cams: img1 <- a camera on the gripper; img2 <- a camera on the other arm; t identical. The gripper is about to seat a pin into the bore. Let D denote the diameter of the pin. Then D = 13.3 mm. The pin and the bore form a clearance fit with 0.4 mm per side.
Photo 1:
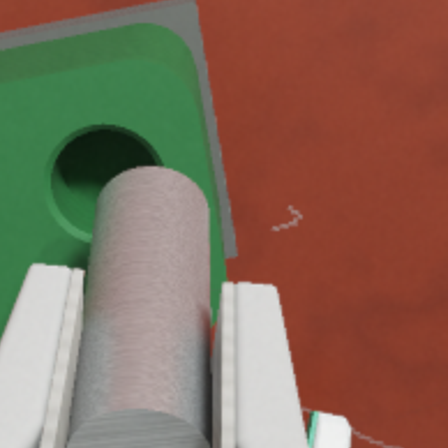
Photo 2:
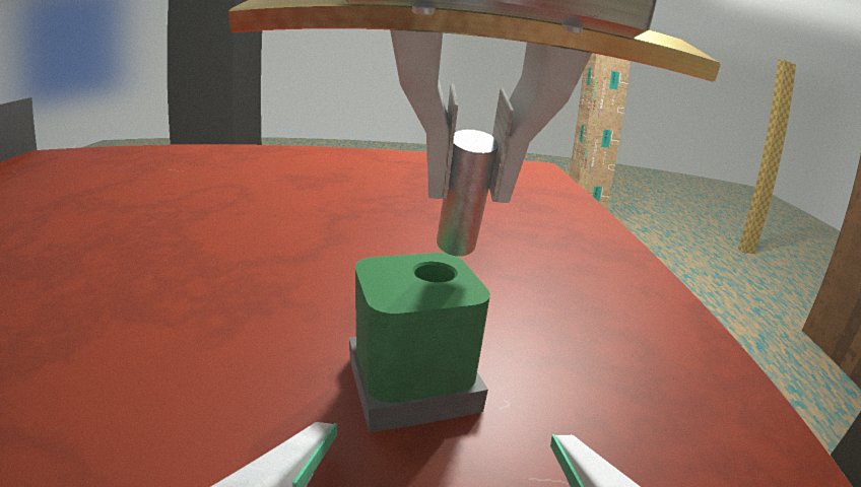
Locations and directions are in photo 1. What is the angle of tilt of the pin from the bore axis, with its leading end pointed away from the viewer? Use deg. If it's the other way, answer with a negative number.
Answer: -18
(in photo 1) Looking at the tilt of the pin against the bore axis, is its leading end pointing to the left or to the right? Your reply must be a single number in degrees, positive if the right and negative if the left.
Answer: -3
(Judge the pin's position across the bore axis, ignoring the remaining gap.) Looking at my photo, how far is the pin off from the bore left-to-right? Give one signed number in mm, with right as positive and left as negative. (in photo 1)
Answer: +6.2 mm
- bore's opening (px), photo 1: (105, 186)
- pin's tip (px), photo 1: (152, 215)
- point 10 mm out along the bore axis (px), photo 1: (98, 208)
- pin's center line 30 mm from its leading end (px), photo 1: (142, 396)
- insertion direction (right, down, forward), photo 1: [0.04, -0.40, 0.92]
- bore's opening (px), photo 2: (434, 271)
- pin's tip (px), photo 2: (456, 242)
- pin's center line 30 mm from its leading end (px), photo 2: (470, 165)
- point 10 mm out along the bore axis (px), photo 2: (437, 244)
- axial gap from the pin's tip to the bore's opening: 11.0 mm
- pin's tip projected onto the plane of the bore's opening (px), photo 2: (453, 272)
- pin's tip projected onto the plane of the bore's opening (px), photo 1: (154, 189)
